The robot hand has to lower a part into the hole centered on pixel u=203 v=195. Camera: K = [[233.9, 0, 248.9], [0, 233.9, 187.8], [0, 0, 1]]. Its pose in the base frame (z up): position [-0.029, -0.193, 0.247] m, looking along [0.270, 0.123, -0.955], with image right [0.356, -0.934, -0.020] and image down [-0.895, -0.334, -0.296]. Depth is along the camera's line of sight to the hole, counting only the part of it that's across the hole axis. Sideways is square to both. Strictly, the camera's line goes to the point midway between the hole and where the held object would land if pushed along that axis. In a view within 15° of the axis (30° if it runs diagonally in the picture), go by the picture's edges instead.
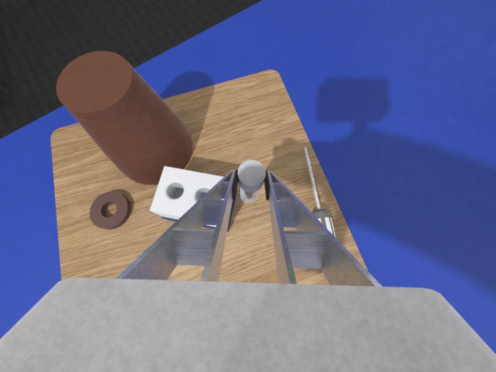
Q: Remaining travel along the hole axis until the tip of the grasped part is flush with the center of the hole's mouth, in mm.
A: Hard to tell from this far: about 4 to 27 mm. A closer look would help.
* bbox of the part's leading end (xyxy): [241, 187, 256, 202]

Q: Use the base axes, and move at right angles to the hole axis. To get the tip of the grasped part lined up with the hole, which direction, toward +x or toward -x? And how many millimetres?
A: 13.1 mm -x

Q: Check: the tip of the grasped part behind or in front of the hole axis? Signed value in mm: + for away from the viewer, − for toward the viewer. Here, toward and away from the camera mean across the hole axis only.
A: -19.3

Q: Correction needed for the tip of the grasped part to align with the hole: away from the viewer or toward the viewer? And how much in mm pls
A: 19.3 mm away

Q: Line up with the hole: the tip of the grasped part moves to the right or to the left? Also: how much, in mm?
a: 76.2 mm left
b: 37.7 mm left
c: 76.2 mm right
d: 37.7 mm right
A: b

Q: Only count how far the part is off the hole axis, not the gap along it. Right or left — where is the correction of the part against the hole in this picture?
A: Left

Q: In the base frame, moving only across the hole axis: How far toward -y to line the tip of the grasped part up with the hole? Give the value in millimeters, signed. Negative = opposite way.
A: -40.3

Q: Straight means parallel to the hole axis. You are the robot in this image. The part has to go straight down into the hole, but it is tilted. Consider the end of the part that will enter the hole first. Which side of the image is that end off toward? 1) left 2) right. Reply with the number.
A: 1

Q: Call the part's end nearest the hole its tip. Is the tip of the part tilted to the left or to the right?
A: The tip is tilted to the left.
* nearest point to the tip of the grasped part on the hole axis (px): (201, 193)
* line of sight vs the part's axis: 16°
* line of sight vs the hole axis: 20°

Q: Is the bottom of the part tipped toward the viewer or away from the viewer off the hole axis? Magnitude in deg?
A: 1° away
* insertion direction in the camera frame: [0.02, 0.30, 0.95]
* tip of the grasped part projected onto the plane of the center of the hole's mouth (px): (249, 197)
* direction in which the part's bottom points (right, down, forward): [-0.04, 0.29, 0.96]
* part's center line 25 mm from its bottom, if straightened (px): (248, 186)

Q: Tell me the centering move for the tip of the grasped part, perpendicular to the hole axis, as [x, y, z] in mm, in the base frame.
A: [-13.1, 40.3, 0.0]

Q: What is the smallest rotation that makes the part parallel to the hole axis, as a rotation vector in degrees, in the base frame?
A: [-3, -1, 0]

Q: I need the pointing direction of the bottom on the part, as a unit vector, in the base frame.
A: [-0.02, 0.05, -1.00]
